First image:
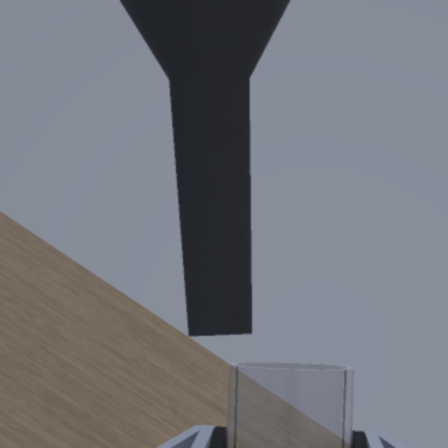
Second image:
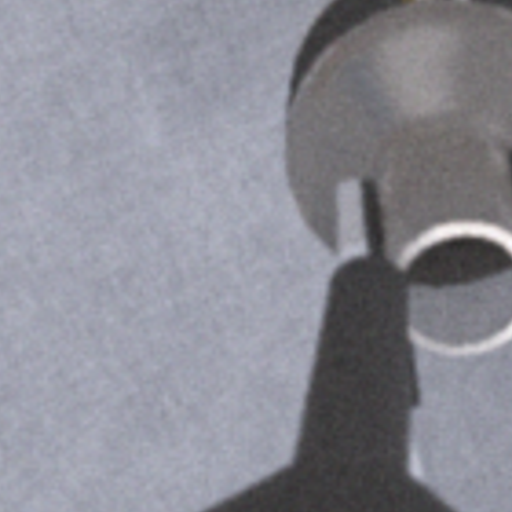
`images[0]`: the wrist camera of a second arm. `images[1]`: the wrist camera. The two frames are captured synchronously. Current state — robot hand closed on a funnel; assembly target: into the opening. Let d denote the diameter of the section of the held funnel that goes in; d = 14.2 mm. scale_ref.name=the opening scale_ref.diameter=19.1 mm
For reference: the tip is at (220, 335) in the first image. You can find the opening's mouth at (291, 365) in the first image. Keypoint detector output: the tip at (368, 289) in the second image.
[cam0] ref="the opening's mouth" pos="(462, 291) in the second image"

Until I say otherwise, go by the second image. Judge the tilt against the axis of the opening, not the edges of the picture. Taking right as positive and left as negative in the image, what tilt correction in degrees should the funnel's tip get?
-4°

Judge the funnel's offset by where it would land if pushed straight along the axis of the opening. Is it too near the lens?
Yes
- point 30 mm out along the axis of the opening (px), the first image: (297, 190)
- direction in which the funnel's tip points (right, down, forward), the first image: [0.04, 1.00, 0.04]
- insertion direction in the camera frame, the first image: [-0.03, 1.00, 0.04]
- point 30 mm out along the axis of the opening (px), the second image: (482, 409)
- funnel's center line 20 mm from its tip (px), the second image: (361, 368)
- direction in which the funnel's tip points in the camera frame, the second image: [0.07, -0.58, 0.81]
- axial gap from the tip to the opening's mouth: 4.7 mm
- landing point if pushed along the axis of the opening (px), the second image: (367, 272)
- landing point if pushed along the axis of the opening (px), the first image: (219, 361)
